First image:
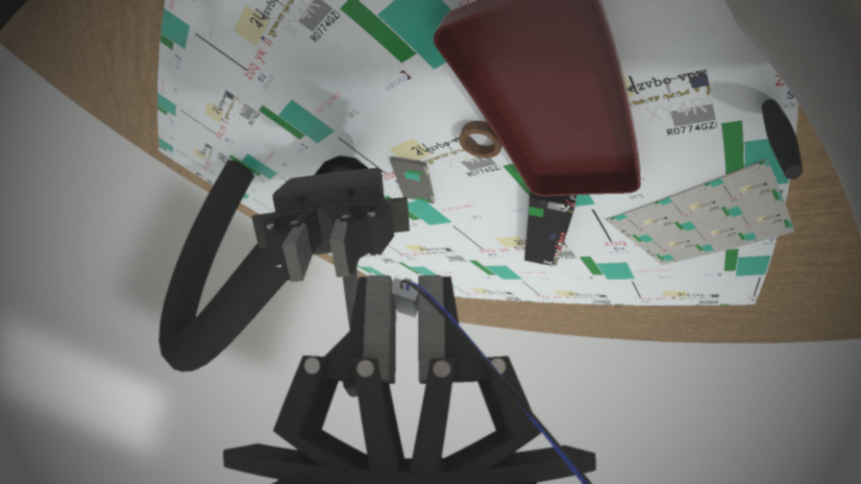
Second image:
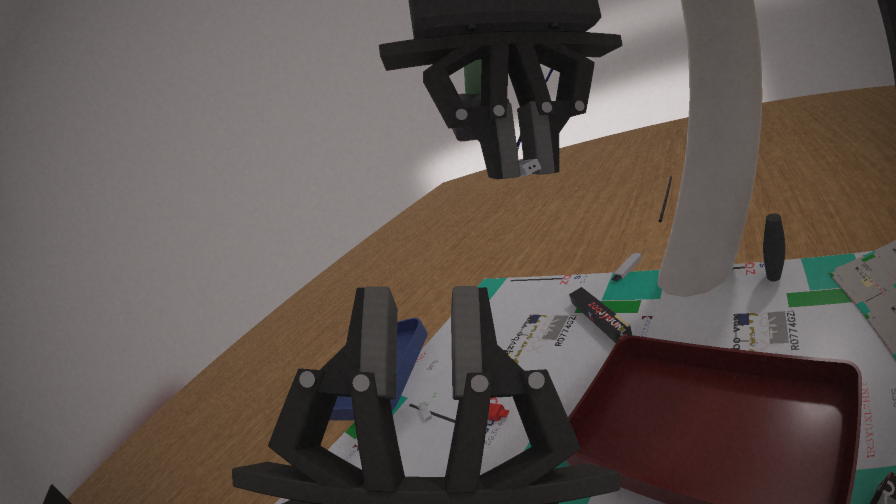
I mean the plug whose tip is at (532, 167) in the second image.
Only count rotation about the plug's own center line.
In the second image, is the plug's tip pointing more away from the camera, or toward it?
toward
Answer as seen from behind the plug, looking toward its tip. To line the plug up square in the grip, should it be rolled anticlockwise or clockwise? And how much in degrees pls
19° anticlockwise
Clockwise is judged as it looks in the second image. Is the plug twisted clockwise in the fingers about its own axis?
no
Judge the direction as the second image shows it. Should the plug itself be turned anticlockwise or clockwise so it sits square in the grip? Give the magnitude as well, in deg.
19° clockwise
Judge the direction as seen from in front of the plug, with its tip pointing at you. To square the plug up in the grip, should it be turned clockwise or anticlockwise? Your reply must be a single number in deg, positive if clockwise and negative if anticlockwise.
+19
